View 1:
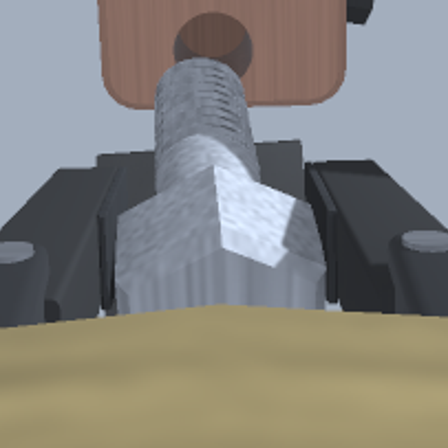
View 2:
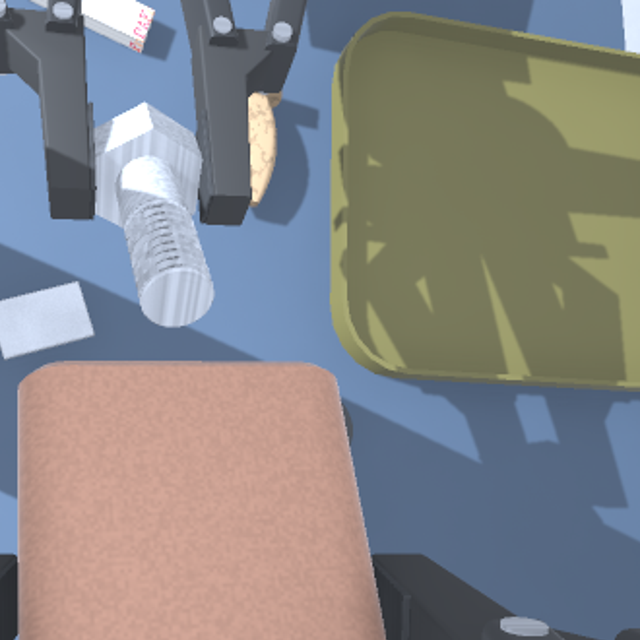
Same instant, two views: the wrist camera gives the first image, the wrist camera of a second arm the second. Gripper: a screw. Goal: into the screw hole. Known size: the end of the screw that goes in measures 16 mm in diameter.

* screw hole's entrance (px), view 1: (213, 50)
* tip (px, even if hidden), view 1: (198, 95)
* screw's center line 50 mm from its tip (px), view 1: (220, 301)
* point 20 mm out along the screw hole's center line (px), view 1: (213, 75)
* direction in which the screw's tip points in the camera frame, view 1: [-0.06, -0.46, 0.89]
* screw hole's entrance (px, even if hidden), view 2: (177, 431)
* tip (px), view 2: (177, 300)
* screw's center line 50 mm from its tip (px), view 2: (142, 166)
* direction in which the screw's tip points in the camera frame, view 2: [0.19, 0.78, -0.59]
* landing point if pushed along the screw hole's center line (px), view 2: (191, 433)
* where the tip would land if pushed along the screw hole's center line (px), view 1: (200, 55)
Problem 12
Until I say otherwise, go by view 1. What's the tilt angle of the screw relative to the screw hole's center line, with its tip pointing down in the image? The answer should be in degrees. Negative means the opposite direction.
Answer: -15
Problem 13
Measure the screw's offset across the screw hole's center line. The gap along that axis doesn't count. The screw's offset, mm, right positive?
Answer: -2.8 mm
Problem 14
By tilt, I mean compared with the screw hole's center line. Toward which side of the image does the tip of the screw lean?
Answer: Left
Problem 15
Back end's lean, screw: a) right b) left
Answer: a
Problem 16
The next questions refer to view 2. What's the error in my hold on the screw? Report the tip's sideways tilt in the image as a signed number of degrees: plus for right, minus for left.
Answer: 6°
